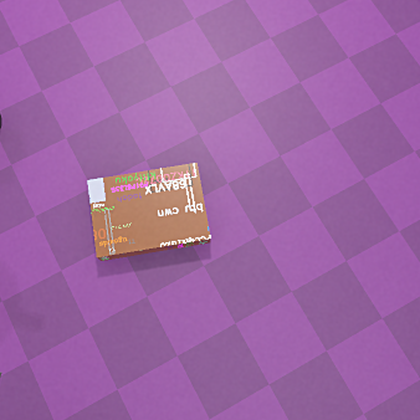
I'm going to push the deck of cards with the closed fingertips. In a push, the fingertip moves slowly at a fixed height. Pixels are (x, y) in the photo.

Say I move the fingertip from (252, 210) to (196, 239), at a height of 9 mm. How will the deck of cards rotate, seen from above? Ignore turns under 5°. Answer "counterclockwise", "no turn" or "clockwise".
clockwise

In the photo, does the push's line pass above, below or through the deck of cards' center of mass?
Below it

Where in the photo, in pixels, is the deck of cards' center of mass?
(149, 211)

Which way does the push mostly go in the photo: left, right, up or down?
left
